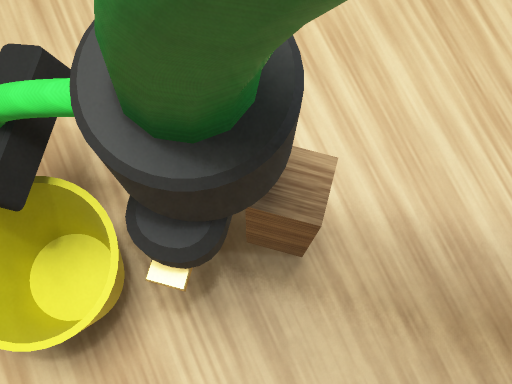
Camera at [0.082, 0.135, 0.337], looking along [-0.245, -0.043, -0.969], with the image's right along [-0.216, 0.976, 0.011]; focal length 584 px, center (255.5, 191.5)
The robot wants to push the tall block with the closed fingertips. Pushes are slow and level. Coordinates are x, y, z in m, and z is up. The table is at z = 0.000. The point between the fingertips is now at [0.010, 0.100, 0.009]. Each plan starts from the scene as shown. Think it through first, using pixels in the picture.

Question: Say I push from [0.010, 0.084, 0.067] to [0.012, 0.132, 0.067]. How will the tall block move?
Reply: Center of mass: [285, 205]
Path: [179, 167] to [274, 192]
The push is 0.067 m up, and the edge of the base is 0.017 m past the center of mass.
Tipping takes table friction over about 0.3, and most tables have more.
Answer: It starts to tip over.

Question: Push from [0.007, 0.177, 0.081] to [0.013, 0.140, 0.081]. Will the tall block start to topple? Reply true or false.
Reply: Center of mass: [285, 205]
Path: [374, 194] to [292, 190]
The push is 0.081 m up, and the edge of the base is 0.017 m past the center of mass.
Tipping takes table friction over about 0.2, and most tables have more.
Answer: true
